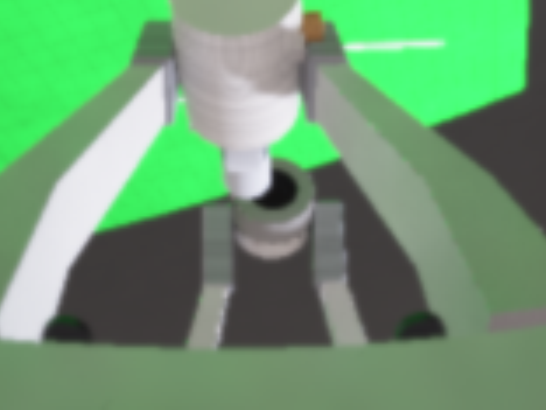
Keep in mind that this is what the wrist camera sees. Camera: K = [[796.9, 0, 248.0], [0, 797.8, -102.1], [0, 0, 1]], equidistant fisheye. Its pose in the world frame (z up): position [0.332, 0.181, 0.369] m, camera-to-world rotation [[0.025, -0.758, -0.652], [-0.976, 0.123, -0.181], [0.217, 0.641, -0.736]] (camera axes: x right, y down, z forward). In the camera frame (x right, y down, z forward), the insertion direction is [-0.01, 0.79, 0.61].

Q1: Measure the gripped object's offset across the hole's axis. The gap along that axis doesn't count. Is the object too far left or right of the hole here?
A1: left

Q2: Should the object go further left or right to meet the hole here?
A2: right

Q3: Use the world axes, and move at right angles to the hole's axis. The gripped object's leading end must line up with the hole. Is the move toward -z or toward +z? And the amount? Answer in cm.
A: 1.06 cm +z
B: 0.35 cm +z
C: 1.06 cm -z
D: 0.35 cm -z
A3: C

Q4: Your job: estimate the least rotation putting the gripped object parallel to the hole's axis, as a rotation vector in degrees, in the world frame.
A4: [0, 1, -2]

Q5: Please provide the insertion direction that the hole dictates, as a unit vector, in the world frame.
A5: [-1.00, -0.01, 0.06]

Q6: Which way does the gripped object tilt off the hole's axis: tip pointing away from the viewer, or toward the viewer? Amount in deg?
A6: away, 1°

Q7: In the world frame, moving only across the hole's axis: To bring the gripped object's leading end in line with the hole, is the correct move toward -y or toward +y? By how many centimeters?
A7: -y, 1.08 cm

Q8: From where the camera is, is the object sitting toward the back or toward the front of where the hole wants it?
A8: front

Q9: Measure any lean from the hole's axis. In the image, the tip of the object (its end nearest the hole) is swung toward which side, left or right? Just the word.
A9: right

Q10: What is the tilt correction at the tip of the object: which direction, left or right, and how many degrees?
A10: Left, 2°

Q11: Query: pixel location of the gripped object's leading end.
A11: [246, 178]

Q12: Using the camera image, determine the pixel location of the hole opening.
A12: [273, 188]

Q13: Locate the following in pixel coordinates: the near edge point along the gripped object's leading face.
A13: [245, 197]

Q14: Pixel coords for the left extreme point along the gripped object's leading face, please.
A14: [223, 178]

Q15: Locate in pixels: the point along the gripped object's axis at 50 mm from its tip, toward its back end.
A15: [239, 63]

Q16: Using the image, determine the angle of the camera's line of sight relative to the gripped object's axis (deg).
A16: 31°

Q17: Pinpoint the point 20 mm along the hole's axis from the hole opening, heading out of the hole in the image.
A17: [275, 153]

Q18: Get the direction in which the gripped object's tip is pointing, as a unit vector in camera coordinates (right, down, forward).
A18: [0.03, 0.78, 0.63]

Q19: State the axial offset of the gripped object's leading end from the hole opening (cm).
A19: 2.63 cm

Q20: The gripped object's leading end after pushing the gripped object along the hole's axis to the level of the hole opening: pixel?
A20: [246, 224]

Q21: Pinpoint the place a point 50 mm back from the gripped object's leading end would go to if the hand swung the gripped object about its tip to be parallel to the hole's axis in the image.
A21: [247, 59]
